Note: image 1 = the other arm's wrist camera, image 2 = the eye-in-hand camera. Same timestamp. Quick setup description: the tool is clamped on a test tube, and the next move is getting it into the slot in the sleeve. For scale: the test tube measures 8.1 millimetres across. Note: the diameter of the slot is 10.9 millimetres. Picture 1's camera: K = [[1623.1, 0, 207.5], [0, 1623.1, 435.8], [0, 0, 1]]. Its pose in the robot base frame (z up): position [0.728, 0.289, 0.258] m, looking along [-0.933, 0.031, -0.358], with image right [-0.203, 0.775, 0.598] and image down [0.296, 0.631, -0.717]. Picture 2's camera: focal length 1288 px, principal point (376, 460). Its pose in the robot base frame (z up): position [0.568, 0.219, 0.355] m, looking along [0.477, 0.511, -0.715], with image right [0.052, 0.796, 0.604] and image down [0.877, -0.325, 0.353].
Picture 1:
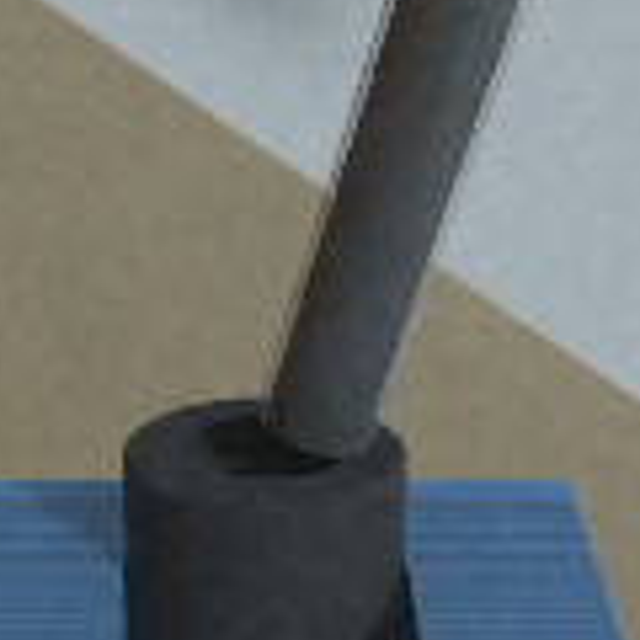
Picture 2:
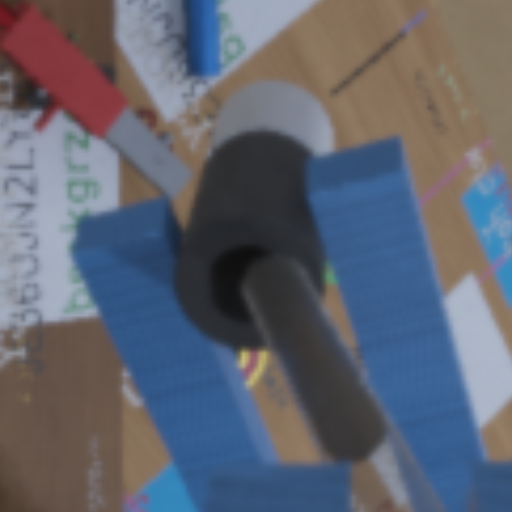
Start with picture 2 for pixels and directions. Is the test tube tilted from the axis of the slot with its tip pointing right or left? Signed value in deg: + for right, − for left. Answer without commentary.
-16
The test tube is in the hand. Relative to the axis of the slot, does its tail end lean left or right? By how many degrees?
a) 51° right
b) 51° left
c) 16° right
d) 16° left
c
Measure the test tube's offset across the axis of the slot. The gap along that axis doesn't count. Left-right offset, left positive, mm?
-3 mm
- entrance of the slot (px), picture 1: (265, 446)
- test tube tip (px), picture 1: (313, 430)
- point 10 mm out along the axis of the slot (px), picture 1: (267, 303)
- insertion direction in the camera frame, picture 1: [0.00, 0.93, 0.38]
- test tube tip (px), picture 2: (273, 282)
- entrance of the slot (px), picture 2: (249, 285)
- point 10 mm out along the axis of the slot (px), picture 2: (243, 321)
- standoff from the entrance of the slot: 0.1 cm
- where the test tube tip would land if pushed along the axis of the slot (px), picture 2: (273, 278)
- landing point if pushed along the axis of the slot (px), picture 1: (313, 445)
